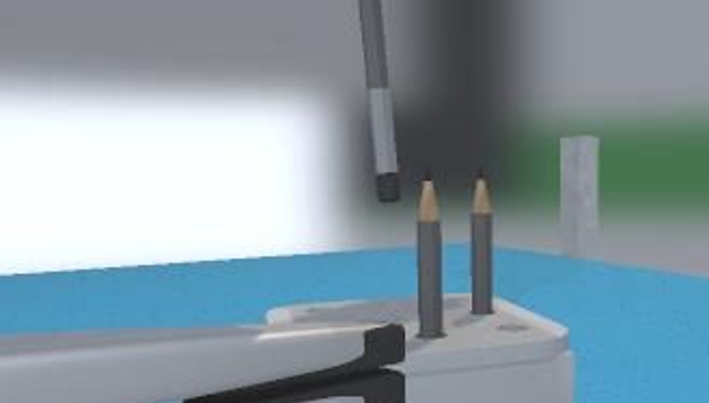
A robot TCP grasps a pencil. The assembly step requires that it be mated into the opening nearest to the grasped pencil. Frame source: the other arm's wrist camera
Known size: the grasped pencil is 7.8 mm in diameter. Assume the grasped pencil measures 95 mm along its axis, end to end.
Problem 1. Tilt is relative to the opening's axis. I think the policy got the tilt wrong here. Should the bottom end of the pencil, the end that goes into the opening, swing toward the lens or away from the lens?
away

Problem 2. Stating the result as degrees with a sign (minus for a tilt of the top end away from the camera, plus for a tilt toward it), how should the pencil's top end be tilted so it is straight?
+6°

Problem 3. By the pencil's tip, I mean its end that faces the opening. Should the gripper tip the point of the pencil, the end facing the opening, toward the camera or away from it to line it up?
Away from it

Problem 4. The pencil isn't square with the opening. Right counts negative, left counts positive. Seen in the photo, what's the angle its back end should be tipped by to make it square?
-4°

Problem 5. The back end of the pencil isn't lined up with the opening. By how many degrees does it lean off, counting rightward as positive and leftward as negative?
-4°

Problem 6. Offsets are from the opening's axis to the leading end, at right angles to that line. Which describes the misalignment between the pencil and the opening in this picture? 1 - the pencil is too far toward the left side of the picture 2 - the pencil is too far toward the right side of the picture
1
